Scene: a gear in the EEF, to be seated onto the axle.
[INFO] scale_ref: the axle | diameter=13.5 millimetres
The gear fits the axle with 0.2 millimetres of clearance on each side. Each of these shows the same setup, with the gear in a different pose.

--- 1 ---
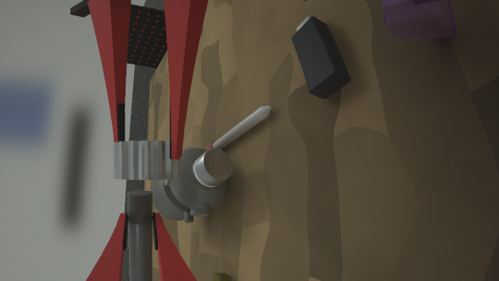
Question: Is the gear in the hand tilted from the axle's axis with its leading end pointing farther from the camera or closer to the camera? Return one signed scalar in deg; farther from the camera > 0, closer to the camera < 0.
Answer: -6

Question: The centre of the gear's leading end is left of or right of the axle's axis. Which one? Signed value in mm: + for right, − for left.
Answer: +3.7

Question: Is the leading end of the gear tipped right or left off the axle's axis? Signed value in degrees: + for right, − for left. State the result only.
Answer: 0

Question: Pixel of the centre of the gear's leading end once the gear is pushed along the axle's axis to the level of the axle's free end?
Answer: [146, 191]

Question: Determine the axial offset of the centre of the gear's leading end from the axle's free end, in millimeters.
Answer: 7.5 mm

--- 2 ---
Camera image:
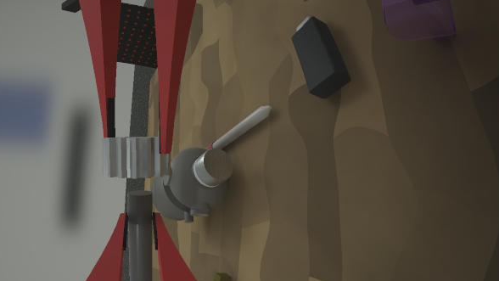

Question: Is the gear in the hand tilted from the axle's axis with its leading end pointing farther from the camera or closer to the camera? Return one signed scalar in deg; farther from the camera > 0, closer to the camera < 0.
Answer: 0

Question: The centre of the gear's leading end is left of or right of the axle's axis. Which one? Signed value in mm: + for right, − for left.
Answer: -1.8

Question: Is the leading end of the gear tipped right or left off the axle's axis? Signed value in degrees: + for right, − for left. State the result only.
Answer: 0

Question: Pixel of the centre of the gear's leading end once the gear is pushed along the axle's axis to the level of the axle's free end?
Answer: [136, 192]

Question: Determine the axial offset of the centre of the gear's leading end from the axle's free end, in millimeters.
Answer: 10.4 mm
